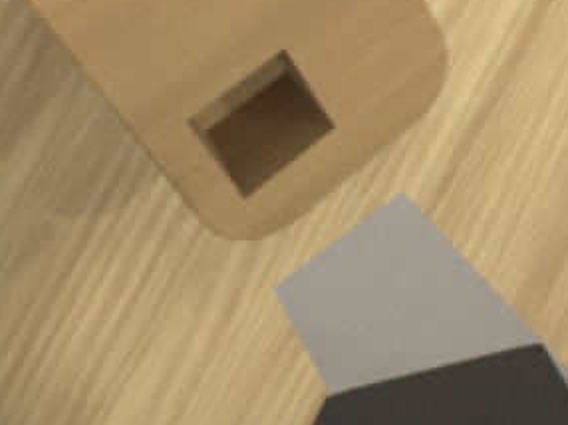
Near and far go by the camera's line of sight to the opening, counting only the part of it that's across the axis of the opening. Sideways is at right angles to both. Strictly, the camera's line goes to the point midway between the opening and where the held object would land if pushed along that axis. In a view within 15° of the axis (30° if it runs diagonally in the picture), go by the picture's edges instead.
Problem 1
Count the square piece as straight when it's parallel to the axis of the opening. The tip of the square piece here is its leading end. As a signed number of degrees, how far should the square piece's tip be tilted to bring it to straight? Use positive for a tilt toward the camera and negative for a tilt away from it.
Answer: +4°
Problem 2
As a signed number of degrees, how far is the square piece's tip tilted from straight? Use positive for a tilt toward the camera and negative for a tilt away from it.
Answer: -4°
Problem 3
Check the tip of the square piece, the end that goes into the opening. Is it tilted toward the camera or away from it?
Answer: Away from it
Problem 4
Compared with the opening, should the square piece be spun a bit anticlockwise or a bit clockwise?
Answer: anticlockwise
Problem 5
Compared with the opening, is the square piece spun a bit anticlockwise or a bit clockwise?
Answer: clockwise
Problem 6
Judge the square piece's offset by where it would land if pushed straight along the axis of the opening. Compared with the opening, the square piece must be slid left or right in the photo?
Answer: Right
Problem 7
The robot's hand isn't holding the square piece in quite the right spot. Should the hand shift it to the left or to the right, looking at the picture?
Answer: It should shift it to the right.
